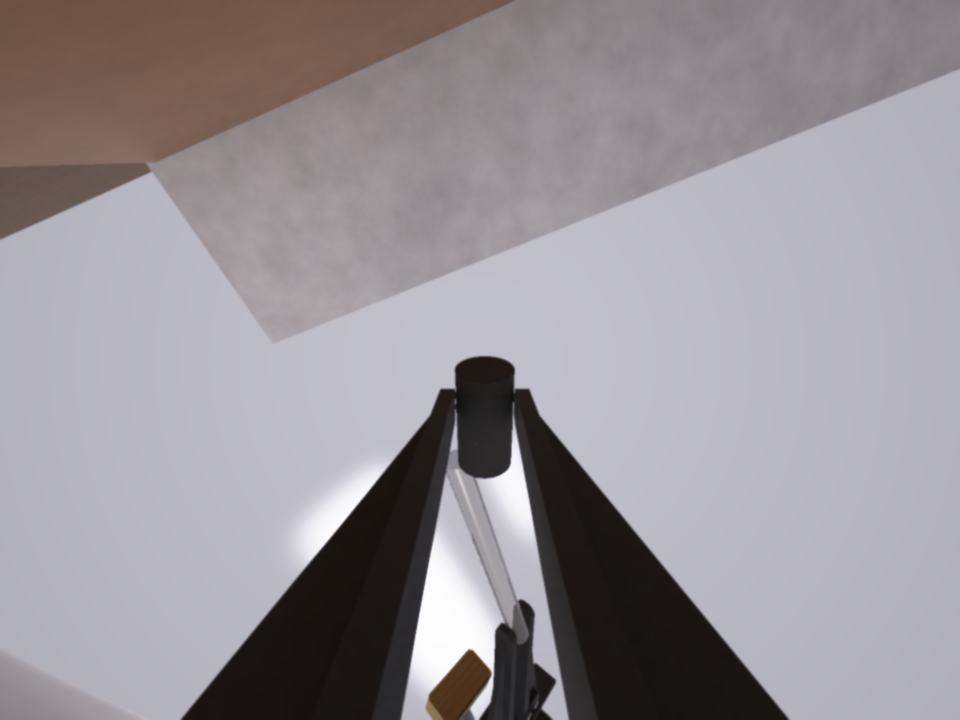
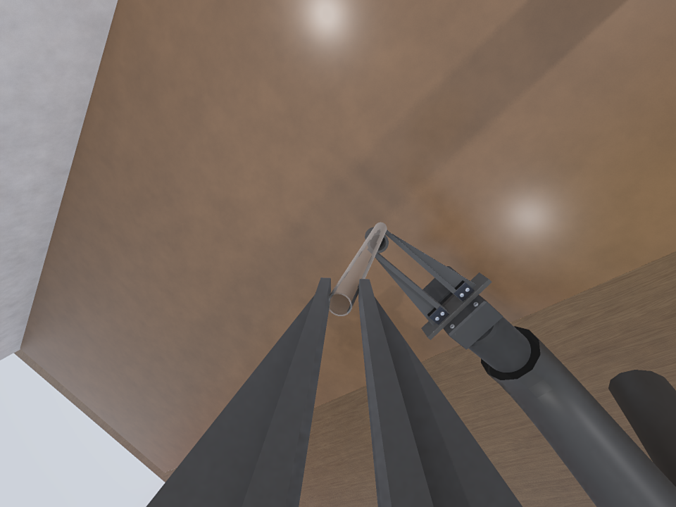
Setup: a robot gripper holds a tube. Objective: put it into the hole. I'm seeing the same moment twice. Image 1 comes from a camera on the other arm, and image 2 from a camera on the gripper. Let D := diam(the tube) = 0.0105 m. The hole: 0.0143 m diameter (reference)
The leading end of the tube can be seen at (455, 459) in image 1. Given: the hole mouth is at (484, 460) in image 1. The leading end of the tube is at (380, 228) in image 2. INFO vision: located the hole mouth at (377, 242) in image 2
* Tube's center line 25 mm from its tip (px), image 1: (470, 501)
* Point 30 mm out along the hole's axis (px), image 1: (484, 521)
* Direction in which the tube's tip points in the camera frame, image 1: [-0.22, -0.83, -0.52]
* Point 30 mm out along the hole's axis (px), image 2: (381, 249)
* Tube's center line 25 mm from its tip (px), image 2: (376, 235)
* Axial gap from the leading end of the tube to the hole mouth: 6 mm
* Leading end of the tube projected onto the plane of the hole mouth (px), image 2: (379, 227)
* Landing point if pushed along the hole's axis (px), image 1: (454, 445)
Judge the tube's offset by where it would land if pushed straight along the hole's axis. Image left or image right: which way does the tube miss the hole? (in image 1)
Image left
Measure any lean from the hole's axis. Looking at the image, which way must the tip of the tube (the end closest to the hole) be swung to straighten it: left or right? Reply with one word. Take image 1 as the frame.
right
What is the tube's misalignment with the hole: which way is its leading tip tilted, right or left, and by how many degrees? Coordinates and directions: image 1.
Left, 13 degrees
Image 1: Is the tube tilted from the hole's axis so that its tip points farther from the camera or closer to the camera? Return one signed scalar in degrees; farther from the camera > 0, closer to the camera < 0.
-6
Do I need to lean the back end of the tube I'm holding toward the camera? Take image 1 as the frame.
Yes.
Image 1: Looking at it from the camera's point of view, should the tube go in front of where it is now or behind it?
front
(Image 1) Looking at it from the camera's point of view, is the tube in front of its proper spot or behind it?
behind
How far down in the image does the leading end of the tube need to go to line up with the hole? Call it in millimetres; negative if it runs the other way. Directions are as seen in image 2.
+14
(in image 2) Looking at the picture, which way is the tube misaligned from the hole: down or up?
Up
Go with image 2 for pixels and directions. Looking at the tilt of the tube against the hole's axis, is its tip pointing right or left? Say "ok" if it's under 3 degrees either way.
Right
